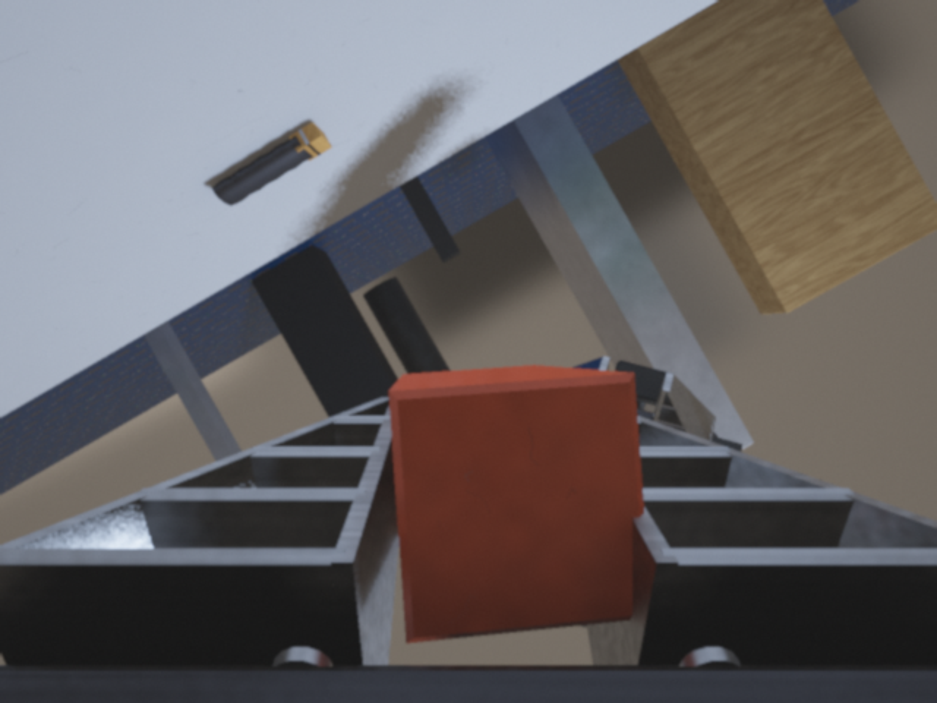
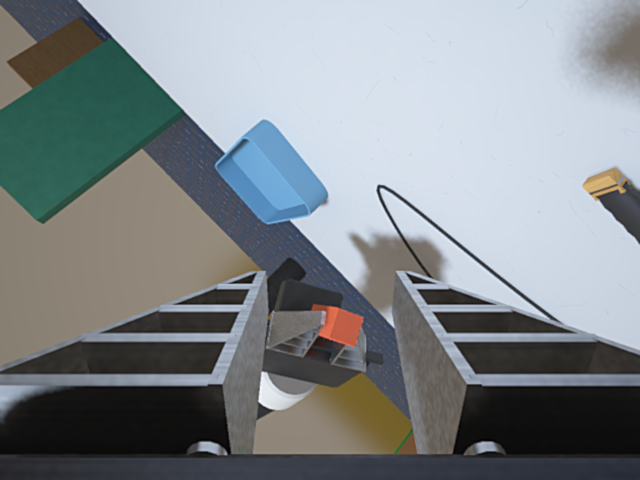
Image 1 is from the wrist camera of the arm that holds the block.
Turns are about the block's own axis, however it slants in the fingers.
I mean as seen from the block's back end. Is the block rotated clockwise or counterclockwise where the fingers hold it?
Counterclockwise
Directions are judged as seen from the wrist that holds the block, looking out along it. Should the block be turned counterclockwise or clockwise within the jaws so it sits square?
Clockwise
